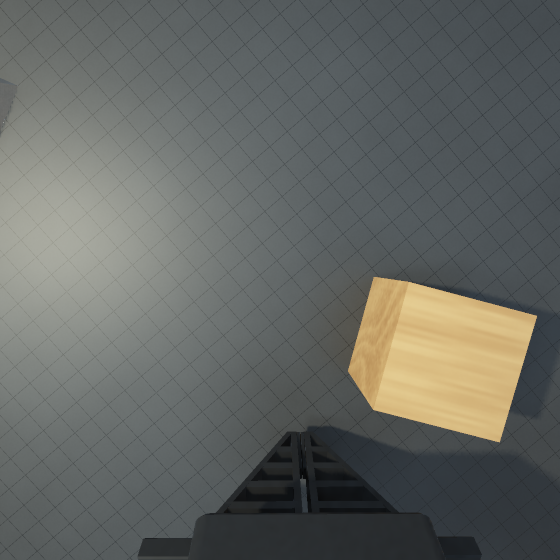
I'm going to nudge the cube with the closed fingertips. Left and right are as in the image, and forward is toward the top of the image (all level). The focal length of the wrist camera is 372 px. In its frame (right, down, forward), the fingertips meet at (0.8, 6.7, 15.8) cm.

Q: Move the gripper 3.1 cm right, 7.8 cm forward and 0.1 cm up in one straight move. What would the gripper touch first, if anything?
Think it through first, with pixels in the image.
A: Path of the gripper's tip: (299, 437) to (375, 252)
Height above the table: 1.1 cm to 1.2 cm
After 2.8 cm, a finger hits the cube at (360, 387).
Answer: The cube

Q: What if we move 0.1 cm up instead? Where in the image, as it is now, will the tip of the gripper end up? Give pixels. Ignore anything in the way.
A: (299, 437)

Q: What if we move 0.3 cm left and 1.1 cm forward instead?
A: (293, 412)
